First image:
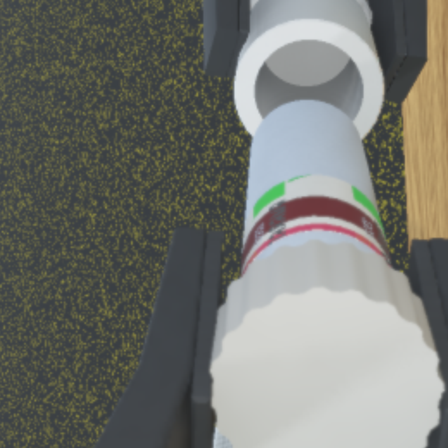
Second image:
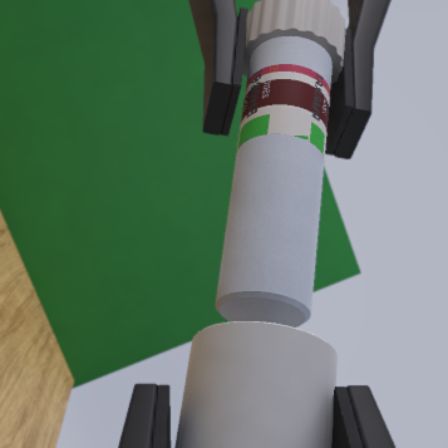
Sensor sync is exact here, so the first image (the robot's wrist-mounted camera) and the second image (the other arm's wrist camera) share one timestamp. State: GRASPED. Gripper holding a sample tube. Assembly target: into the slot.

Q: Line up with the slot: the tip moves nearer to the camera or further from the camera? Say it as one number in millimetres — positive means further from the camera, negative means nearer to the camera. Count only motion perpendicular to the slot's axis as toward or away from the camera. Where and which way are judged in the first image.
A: -8
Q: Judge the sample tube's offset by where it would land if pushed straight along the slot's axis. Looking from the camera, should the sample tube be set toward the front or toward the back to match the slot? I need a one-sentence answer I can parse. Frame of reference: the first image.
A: It should be set toward the front.
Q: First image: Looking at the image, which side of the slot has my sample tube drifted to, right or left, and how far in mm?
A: Left, 1 mm
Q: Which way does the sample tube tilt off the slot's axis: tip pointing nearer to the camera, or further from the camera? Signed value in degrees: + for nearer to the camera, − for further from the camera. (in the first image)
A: -3
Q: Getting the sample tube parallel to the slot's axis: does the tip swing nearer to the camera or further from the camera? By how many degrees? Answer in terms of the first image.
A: Nearer, 3°
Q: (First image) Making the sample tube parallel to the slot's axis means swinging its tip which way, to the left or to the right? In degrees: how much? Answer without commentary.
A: Right, 1°
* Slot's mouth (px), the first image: (308, 91)
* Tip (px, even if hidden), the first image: (306, 151)
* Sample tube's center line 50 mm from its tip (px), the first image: (315, 261)
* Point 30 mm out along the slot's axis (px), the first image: (310, 145)
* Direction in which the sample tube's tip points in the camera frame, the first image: [0.07, -0.29, 0.96]
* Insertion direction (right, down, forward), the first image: [0.08, -0.33, 0.94]
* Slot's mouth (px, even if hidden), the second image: (264, 351)
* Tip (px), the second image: (262, 314)
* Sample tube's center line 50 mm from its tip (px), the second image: (282, 135)
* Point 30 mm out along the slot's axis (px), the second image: (277, 230)
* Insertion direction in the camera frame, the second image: [-0.14, 0.89, -0.43]
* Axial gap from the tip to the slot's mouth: 12 mm
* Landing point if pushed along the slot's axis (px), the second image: (256, 364)
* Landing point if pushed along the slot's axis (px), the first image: (305, 129)
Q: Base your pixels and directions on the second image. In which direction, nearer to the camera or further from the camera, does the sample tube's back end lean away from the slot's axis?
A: Nearer
